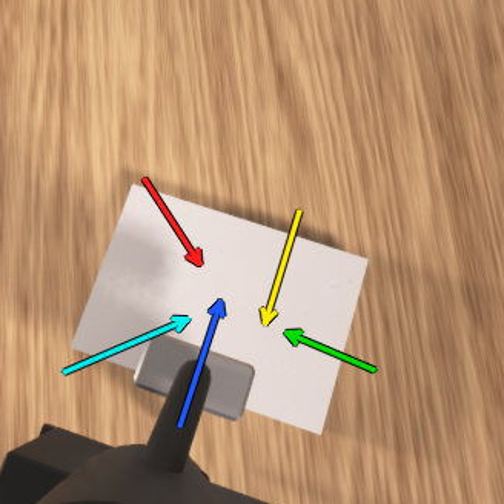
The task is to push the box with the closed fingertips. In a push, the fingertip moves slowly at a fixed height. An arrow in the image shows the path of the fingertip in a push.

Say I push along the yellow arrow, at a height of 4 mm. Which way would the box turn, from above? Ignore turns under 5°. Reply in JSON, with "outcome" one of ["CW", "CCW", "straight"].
{"outcome": "CW"}

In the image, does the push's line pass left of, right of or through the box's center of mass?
Right of it

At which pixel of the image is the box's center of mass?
[221, 305]

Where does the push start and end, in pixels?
From [299, 211] to [265, 322]
